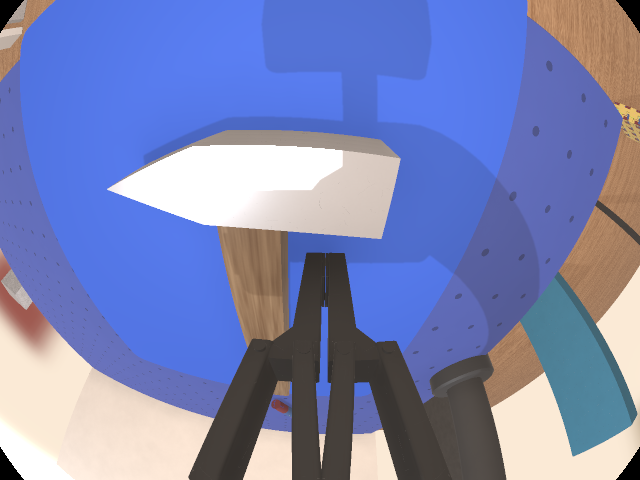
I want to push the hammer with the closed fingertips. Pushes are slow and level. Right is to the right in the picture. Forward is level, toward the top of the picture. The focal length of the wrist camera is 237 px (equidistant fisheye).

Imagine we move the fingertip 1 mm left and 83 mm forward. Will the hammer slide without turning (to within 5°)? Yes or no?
No
